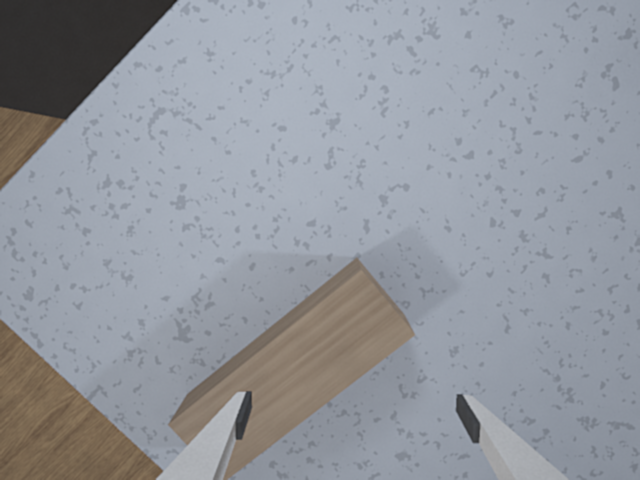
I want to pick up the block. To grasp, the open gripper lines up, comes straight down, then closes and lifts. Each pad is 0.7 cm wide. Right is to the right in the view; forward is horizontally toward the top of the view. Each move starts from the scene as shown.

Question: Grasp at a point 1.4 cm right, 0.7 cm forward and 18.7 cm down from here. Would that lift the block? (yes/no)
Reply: no

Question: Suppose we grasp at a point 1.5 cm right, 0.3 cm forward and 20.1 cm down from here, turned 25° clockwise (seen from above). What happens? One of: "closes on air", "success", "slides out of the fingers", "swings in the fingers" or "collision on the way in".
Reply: slides out of the fingers

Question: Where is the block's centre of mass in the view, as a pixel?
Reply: (291, 366)
